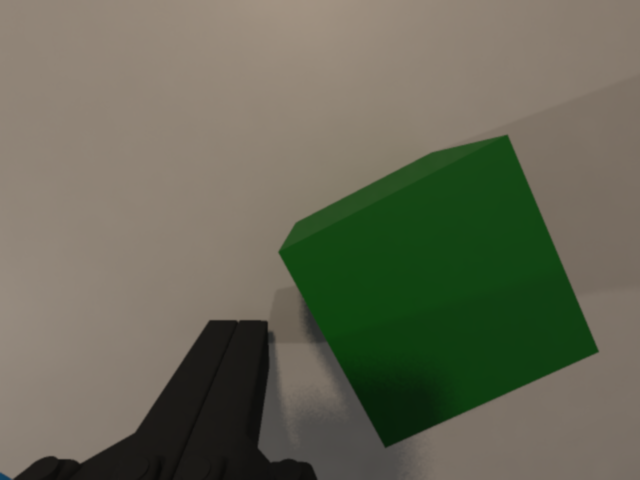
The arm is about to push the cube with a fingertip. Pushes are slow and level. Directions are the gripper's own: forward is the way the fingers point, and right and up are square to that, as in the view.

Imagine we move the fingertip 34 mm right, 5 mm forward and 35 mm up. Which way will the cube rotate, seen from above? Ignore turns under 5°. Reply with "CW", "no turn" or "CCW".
CW
